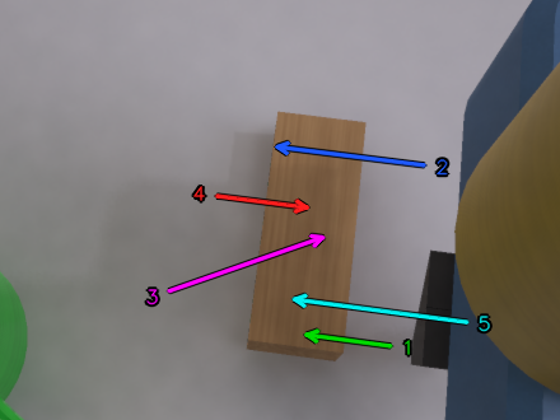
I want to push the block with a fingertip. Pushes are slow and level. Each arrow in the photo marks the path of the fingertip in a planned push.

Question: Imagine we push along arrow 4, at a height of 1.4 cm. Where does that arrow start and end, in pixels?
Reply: From [217, 196] to [306, 207]

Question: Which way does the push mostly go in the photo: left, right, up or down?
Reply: right

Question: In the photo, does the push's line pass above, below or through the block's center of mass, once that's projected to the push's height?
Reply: Above it

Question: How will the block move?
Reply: It slides, and turns clockwise by about 20° (seen from above).
